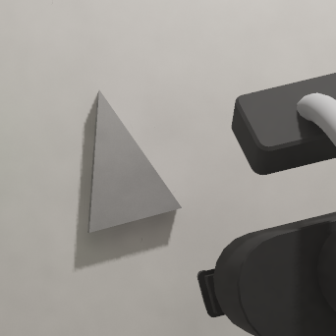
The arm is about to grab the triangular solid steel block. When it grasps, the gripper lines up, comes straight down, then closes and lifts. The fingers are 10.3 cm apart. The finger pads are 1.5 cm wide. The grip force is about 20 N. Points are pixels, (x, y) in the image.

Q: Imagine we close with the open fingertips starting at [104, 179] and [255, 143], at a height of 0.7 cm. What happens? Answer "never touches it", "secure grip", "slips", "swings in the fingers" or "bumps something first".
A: bumps something first
